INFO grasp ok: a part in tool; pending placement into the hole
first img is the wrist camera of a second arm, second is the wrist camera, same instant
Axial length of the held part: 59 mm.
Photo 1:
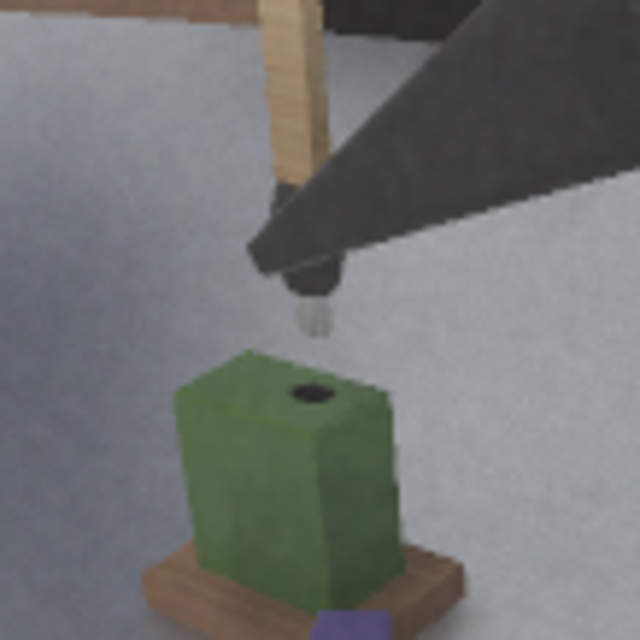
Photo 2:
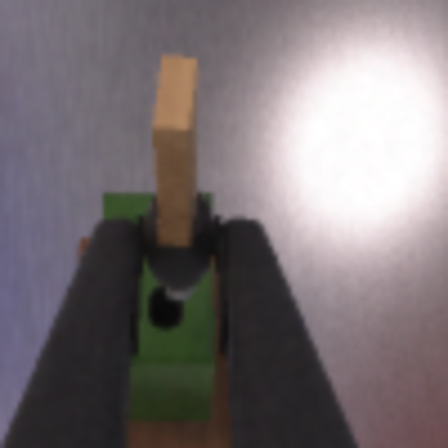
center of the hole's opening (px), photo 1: (312, 393)
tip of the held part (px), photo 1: (316, 330)
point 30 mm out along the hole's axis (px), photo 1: (296, 229)
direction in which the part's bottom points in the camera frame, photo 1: [0.04, 0.81, 0.58]
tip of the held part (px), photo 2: (180, 282)
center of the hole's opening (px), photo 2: (165, 307)
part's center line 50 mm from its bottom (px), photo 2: (176, 132)
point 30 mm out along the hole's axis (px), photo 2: (163, 232)
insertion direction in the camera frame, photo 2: [0.00, 0.41, 0.91]
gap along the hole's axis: 10.8 mm
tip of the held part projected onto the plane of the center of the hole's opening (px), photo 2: (180, 306)
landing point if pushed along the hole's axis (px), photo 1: (321, 387)
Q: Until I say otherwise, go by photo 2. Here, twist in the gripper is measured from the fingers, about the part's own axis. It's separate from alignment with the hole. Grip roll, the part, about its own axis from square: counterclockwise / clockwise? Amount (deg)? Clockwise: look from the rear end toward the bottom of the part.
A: Can't tell exactly from this view: probably between 22° clockwise and 6° counterclockwise. I'd look again from closer, or from another side.
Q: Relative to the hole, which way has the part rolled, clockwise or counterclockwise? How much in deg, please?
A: Can't tell exactly from this view: somewhere between 18° clockwise and 11° counterclockwise. I'd look again from closer, or from another side.
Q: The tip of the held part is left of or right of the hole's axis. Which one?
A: right
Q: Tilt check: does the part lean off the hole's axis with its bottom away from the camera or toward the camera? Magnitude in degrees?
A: away, 2°
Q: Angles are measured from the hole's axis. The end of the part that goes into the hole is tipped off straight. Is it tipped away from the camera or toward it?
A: away
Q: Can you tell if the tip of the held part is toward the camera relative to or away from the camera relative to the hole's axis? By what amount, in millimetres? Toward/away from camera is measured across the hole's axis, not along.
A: away, 0.2 mm
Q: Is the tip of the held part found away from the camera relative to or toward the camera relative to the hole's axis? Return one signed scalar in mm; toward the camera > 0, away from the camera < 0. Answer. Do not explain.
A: -0.2
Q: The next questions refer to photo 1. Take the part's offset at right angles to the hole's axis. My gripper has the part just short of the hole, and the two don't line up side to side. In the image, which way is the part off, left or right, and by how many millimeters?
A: Right, 1.7 mm
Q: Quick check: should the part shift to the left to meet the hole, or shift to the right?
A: It should shift to the left.
